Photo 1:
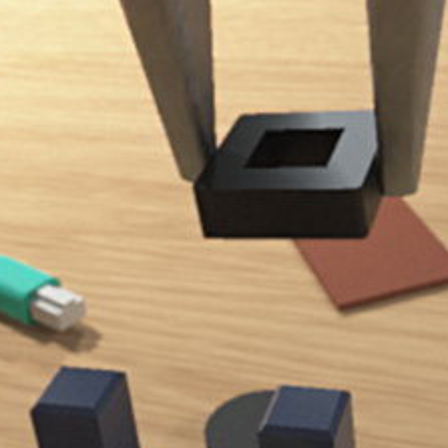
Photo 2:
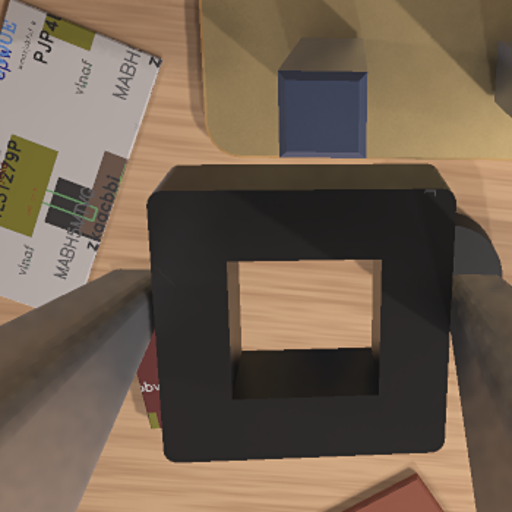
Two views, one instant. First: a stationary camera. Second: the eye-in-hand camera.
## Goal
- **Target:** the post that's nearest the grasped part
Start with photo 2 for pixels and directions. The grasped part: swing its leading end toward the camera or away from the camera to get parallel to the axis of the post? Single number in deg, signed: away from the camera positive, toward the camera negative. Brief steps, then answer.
If it were straight, the grasped part would be seen about 26° from end-on
It's seen about 24° from end-on
Its rear end leans 26 - 24 = 2° toward the camera, so its leading end points away from the camera
So: -2
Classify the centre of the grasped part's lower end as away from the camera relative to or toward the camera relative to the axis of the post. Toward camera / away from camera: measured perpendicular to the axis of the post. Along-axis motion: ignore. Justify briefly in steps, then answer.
Photo 2: leading end at [306, 289], post at [322, 116]
Photo 1: leading end at [303, 197], post at [304, 406]
Let g be the gap along the axis, d the offset away from photo 2's camera, and s the offset to the right in photo 2
s ≈ 2.0 mm
In photo 2 it looks 21.7 mm out along the axis: 0.21 g + 0.98 d - 0.04 s = 21.7
In photo 1 it looks 40.7 mm out along the axis: 0.79 g + 0.55 d + 0.29 s = 40.7
Solving: g = 41.5 mm, d = 13.3 mm
So: Away
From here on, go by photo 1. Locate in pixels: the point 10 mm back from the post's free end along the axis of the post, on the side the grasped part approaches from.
[299, 366]
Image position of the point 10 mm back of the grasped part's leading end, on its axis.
[295, 152]
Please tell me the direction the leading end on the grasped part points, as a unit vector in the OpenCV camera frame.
[0.15, 0.88, 0.44]
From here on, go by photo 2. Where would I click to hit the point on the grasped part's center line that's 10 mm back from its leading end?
[305, 326]
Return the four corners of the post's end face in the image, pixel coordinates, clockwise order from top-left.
[285, 80], [359, 81], [358, 152], [286, 151]
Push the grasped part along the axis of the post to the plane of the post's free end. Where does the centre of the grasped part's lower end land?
[321, 189]
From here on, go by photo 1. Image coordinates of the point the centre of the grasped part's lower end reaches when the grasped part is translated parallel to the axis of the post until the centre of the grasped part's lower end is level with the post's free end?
[320, 367]
